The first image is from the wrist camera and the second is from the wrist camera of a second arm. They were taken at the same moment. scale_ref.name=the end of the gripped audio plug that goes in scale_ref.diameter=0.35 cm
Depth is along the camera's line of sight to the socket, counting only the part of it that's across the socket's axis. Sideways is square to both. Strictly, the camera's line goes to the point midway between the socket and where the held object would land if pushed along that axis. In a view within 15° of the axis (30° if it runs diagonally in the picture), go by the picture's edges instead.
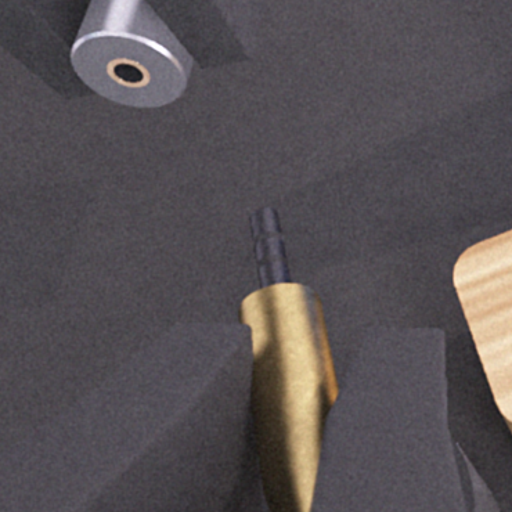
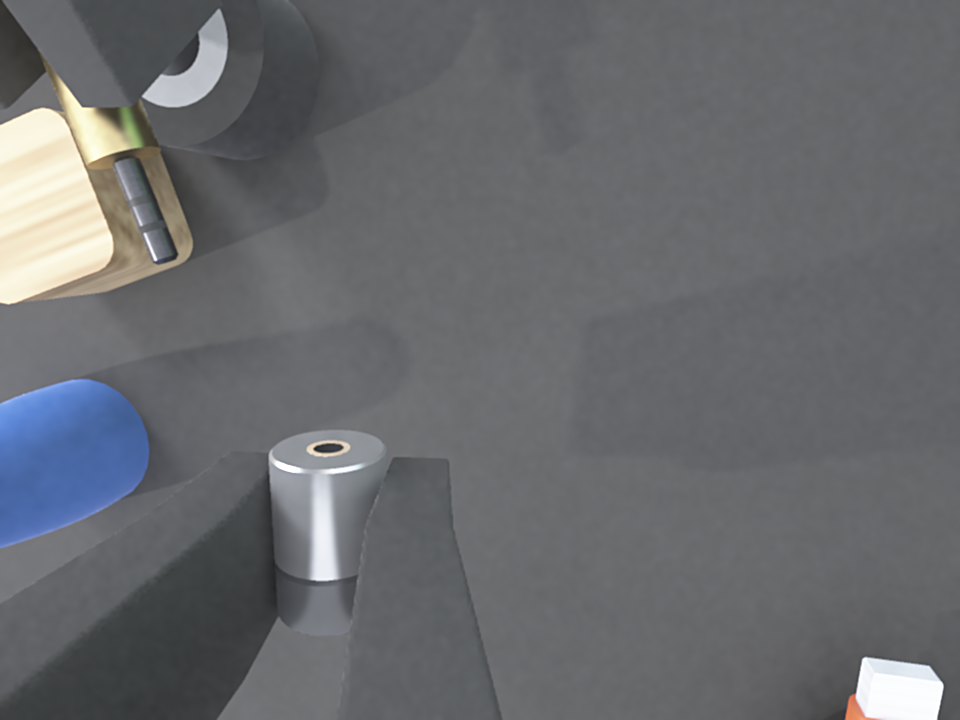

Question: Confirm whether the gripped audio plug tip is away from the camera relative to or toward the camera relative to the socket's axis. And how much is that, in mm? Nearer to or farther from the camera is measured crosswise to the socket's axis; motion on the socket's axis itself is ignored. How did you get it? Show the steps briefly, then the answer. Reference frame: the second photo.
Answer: The second photo: leading end at [167, 262], socket at [328, 448]
The first photo: leading end at [263, 214], socket at [128, 73]
Let g be the gap along the axis, d the offset away from the second photo's camera, and s the offset to the right in the second photo
s ≈ -18.9 mm
In the second photo it looks 26.0 mm out along the axis: 0.93 g + 0.35 d + 0.04 s = 26.0
In the first photo it looks 19.5 mm across the axis (right is positive): 0.93 d - 0.37 s = 19.5
Solving: g = 23.7 mm, d = 13.4 mm
Final answer: 13.4 mm away
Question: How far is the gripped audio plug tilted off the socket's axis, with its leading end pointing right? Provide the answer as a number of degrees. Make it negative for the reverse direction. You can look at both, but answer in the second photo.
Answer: 17
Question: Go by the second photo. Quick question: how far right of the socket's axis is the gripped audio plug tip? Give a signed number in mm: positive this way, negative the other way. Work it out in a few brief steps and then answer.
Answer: Leading end at [167, 262], socket at [328, 448]
Gap along the axis ≈ 23.5 mm
Pushed straight in, it lands at [181, 428]
Its miss has a component of 145.1 px left
Scale that way ≈ 7.67 px/mm
Offset = 145.1 / 7.67 = 18.9 mm
Final answer: -18.9
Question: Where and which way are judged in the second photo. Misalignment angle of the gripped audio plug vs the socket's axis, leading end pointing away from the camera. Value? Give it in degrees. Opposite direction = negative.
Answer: -8
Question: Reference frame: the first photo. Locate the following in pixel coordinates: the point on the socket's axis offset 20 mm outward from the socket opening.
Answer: [87, 192]
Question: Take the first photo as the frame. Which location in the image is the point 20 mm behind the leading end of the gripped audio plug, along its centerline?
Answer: [287, 353]
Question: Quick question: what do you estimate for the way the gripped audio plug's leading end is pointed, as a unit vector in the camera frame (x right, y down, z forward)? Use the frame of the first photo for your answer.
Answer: [-0.27, -0.74, 0.62]
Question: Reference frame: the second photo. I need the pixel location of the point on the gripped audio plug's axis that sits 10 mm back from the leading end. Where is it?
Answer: [137, 188]
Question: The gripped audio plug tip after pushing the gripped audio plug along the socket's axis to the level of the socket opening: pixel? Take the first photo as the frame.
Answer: [294, 69]
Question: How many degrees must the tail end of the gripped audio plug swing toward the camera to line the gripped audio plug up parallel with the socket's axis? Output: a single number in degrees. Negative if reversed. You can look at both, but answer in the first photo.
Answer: -12
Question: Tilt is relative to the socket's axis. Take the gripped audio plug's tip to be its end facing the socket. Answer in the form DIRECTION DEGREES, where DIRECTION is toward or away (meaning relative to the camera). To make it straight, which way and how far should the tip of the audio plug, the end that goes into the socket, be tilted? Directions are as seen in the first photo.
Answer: toward 12
